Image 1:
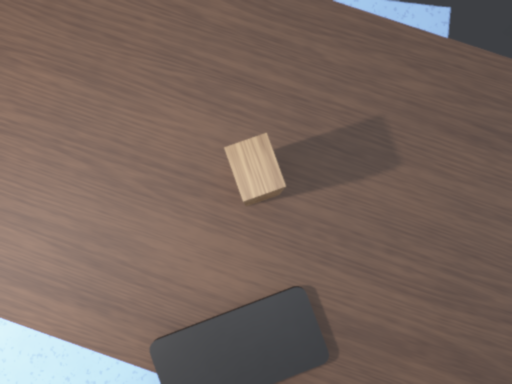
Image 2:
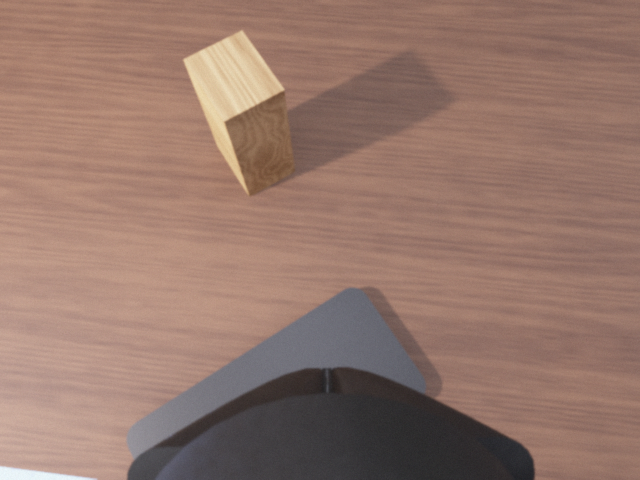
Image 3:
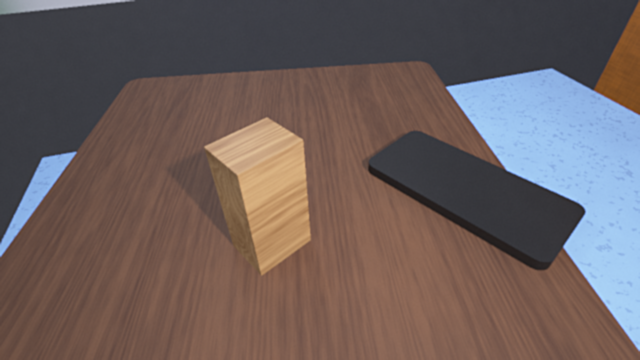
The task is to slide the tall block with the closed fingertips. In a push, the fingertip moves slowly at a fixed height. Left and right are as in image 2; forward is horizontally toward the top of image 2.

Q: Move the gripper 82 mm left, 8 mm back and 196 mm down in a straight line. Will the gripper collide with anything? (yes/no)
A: yes
